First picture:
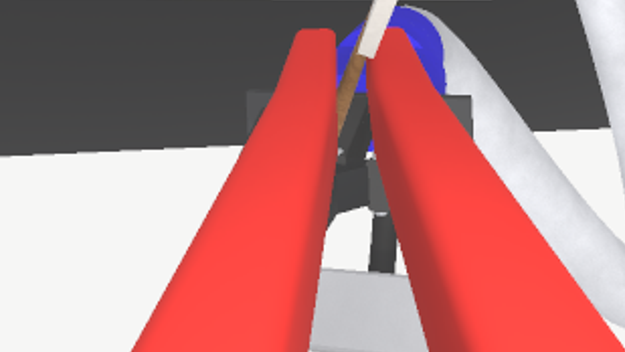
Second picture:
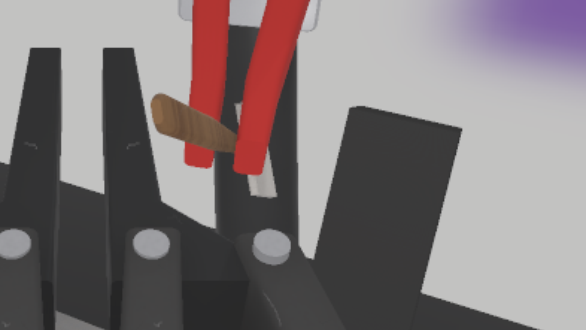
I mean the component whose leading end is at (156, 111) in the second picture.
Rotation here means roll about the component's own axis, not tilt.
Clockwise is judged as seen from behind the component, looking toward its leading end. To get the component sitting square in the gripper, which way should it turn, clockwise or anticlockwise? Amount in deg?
anticlockwise, 17°
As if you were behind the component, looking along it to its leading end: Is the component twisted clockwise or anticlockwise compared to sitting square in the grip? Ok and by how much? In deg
clockwise, 17°
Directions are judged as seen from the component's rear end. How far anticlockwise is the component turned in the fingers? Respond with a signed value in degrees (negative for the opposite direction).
-17
